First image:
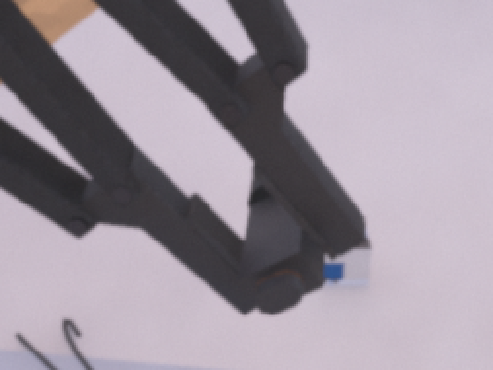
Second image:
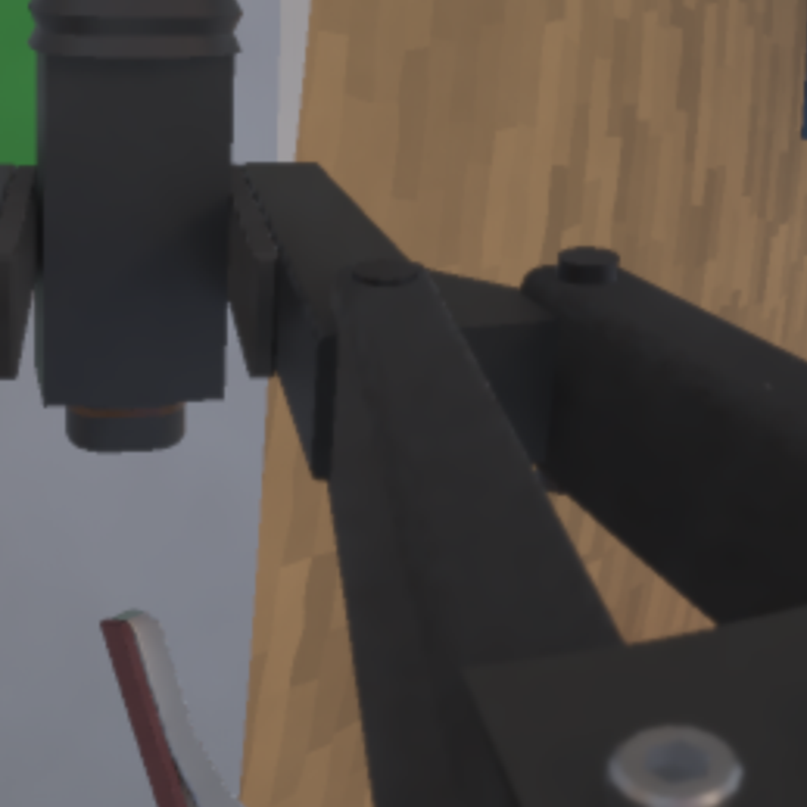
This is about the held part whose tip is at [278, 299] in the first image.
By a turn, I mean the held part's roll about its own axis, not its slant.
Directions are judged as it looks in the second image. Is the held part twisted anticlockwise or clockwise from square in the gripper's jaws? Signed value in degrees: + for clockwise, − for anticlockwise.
-8
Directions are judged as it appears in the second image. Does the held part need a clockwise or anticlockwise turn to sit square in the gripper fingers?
clockwise
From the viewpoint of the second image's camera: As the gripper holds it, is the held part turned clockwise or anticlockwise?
anticlockwise
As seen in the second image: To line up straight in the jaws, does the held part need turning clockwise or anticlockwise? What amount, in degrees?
clockwise, 8°
